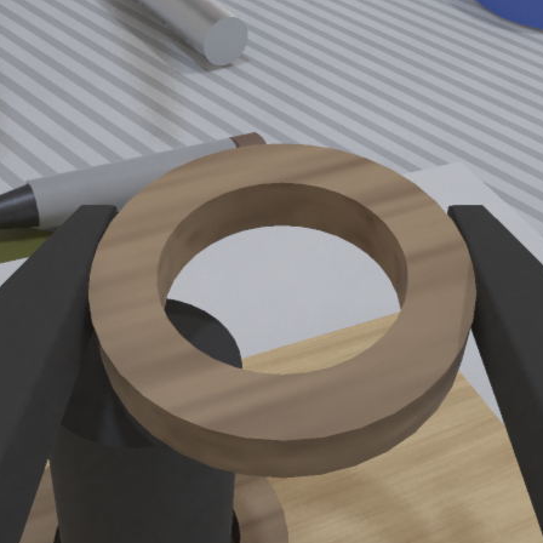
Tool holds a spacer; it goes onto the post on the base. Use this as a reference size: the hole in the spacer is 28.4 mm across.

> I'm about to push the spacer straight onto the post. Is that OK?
No. Swing the spacer's back end 5° right and 8° to the far side, pivoting on its leading end. Shift the spacer 17.0 mm left. Then slide it straight on.

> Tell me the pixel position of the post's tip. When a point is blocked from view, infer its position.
(141, 365)

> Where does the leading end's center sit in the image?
(282, 311)

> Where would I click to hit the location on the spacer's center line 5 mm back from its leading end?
(282, 284)

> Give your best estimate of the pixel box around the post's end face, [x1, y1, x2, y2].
[37, 296, 242, 448]

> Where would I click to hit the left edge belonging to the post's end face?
(38, 363)

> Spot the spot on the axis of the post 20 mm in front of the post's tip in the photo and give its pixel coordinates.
(136, 241)

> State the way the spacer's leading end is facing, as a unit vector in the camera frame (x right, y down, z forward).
[0.00, 0.69, 0.72]

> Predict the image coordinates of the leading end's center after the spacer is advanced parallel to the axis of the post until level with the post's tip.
(276, 368)
